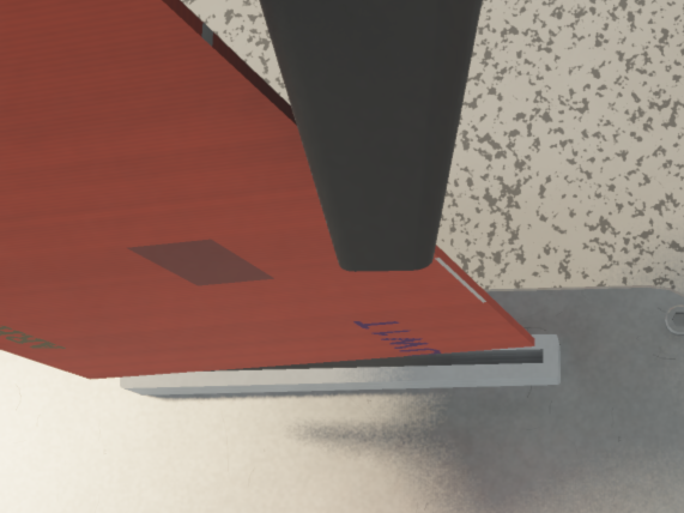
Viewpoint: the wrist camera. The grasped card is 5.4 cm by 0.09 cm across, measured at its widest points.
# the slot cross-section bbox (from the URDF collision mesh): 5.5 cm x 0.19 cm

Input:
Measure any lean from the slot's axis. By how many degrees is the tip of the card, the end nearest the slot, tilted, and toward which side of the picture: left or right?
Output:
12° to the right

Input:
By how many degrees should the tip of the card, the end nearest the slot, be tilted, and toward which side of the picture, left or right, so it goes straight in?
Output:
12° to the left

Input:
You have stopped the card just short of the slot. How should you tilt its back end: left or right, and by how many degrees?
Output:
Right, 12°

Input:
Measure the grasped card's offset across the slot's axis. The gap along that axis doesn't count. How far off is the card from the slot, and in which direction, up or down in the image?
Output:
5 mm down

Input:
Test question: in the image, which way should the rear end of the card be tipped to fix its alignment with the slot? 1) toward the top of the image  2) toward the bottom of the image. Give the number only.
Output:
2

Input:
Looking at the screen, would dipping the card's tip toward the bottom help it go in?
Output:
No

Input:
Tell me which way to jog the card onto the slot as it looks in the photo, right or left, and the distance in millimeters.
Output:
Left, 2 millimeters

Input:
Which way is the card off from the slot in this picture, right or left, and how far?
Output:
Right, 2 mm

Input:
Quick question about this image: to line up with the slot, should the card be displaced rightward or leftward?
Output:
It should be displaced leftward.
